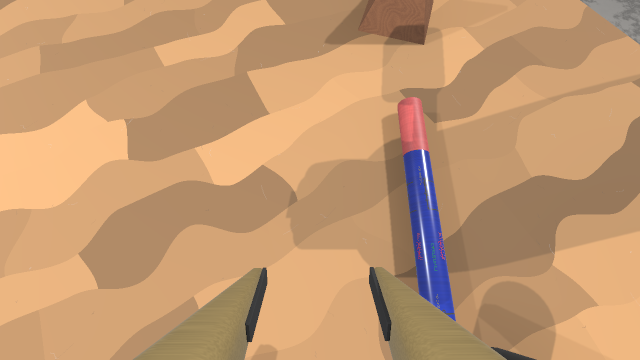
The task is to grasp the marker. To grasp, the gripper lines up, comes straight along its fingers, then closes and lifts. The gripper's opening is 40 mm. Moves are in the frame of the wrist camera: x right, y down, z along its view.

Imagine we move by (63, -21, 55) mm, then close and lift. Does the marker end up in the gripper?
Yes

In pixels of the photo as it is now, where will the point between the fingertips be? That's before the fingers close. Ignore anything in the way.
(424, 206)

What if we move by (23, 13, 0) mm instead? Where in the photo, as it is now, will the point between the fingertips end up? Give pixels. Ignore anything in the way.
(375, 306)

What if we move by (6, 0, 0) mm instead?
(333, 274)

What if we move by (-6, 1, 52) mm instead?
(308, 244)

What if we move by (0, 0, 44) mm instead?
(318, 246)
